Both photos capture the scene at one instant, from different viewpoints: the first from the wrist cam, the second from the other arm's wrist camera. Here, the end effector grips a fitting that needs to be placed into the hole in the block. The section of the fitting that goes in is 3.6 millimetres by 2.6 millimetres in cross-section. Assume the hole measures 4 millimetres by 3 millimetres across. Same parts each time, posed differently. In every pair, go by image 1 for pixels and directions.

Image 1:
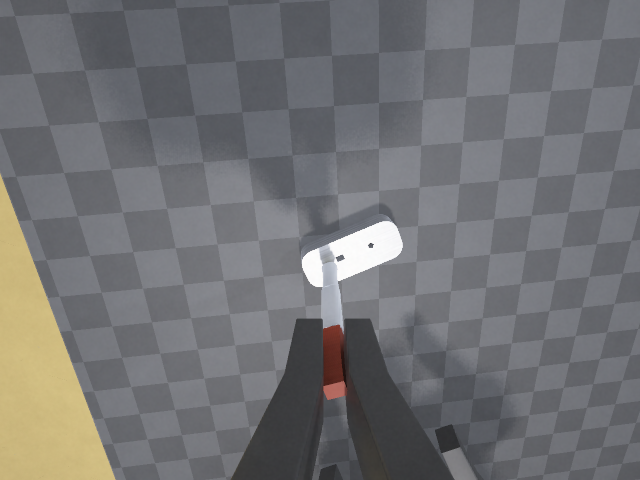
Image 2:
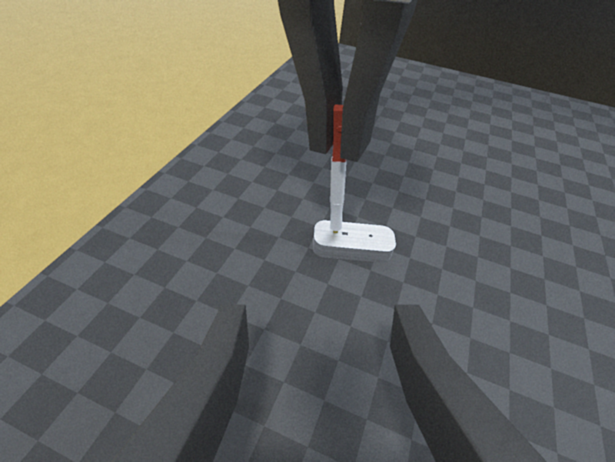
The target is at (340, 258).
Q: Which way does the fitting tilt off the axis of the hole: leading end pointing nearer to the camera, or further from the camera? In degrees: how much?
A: 0°
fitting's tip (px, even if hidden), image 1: (329, 263)
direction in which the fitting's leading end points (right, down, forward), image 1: [0.00, -0.40, 0.92]

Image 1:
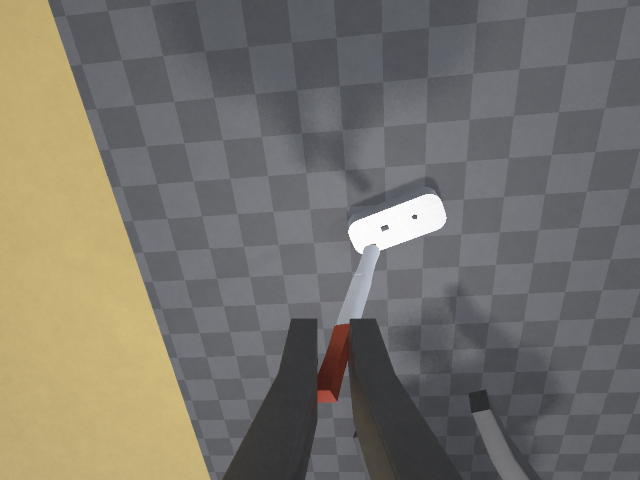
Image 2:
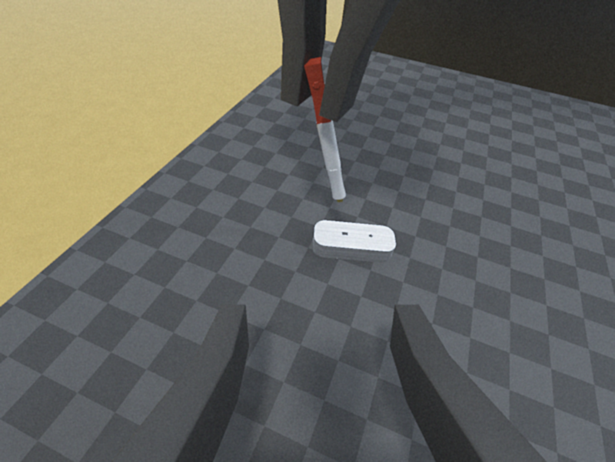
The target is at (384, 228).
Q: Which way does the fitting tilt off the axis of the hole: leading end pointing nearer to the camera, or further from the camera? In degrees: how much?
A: nearer, 6°
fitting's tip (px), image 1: (373, 245)
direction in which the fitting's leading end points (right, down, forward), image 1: [0.29, -0.55, 0.78]
